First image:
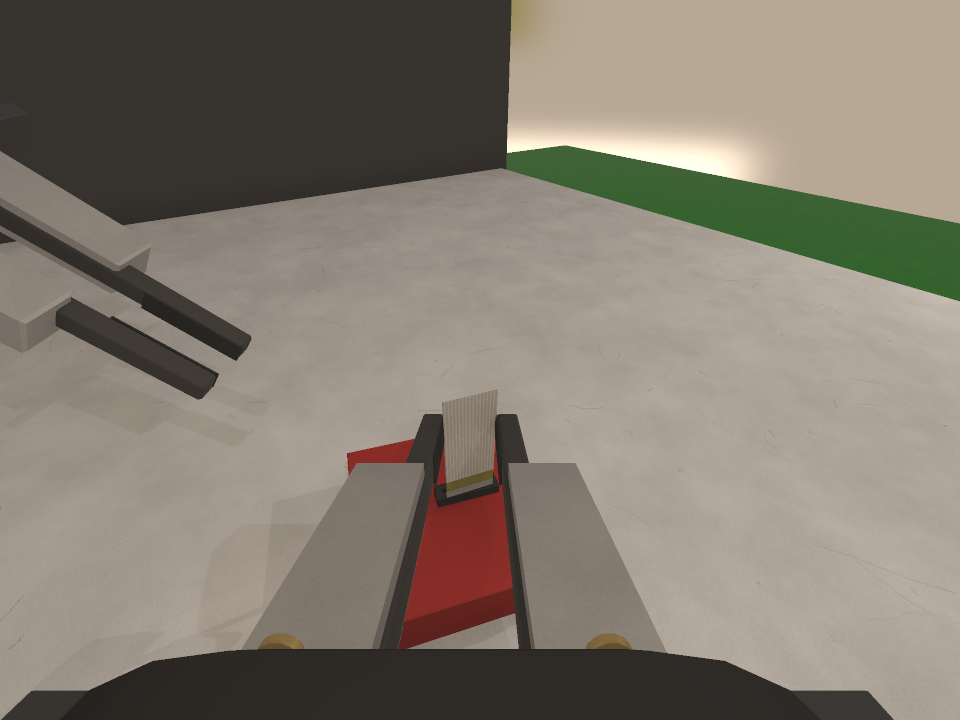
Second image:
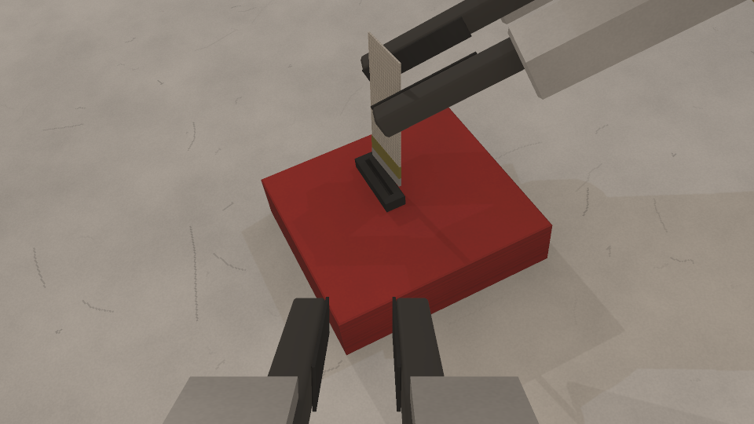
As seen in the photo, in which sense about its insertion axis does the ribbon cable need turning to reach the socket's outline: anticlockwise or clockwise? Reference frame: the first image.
clockwise

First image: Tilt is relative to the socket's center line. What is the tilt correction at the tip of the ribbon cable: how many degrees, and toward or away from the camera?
4° toward the camera

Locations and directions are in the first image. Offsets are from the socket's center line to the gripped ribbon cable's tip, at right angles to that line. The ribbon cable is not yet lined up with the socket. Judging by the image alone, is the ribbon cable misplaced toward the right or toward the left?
Toward the right

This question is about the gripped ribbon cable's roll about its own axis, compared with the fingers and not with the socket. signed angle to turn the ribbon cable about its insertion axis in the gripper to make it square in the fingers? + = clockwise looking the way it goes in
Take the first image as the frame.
+21°

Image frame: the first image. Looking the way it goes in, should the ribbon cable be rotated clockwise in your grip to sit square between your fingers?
Yes

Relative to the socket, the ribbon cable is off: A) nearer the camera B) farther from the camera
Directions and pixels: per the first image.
A

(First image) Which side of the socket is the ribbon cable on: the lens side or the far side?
the lens side

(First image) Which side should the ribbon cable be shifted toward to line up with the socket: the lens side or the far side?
the far side
